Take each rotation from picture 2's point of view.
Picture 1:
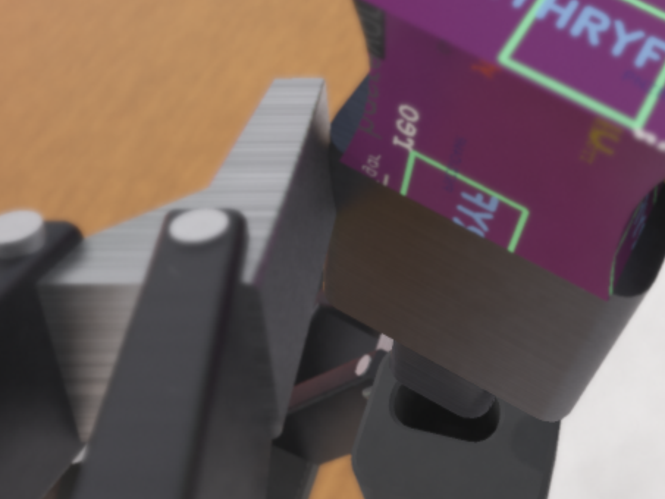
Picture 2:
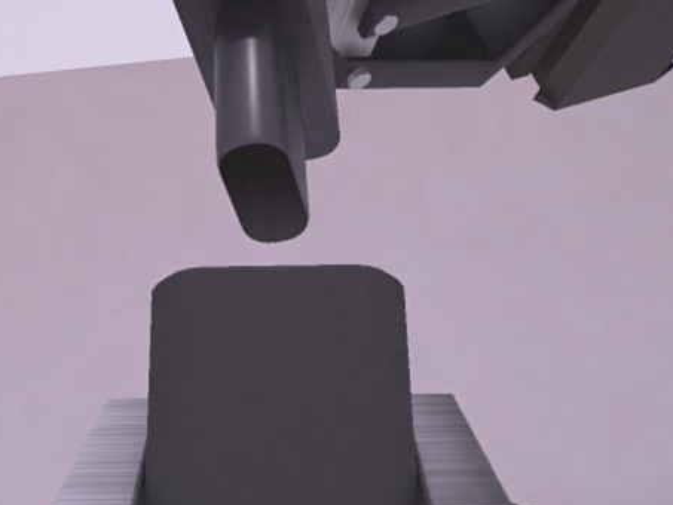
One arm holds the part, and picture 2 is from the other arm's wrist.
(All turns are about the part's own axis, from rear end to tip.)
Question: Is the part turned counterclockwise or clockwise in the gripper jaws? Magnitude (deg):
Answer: counterclockwise, 27.0 deg
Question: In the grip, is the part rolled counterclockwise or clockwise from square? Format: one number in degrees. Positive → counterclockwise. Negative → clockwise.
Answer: 27.0
